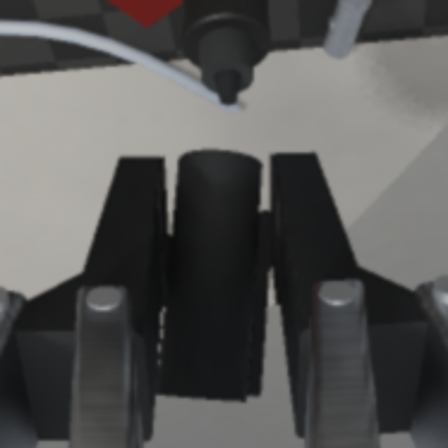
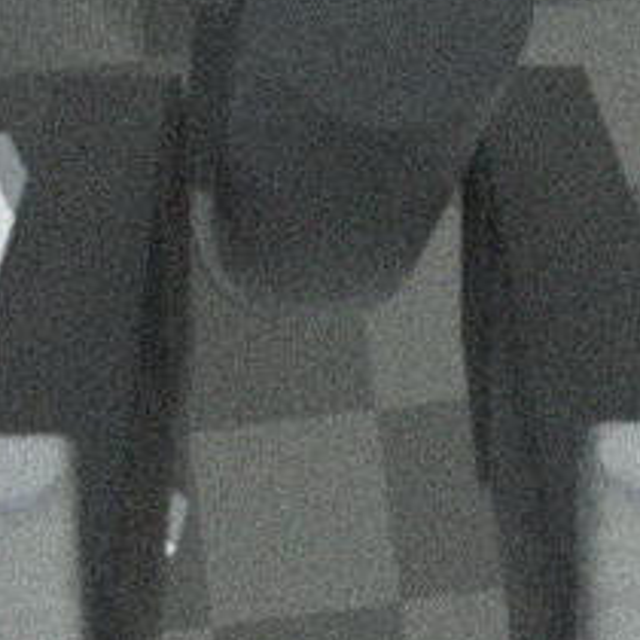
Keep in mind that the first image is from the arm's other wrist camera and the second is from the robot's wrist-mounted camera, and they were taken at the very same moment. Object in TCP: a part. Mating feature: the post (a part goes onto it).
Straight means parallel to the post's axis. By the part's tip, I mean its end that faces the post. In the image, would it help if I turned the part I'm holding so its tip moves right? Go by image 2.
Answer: Yes

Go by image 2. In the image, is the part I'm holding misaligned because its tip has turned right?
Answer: No

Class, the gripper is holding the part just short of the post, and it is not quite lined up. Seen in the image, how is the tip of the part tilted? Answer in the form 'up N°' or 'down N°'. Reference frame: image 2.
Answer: down 20°

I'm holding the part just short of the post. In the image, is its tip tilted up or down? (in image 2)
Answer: Down

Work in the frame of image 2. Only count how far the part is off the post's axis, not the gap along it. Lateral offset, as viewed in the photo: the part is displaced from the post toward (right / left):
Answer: Right

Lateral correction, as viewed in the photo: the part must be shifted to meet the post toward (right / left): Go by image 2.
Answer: Left

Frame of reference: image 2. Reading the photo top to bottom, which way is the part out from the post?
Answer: Toward the top

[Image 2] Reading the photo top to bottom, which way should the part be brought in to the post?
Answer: Toward the bottom
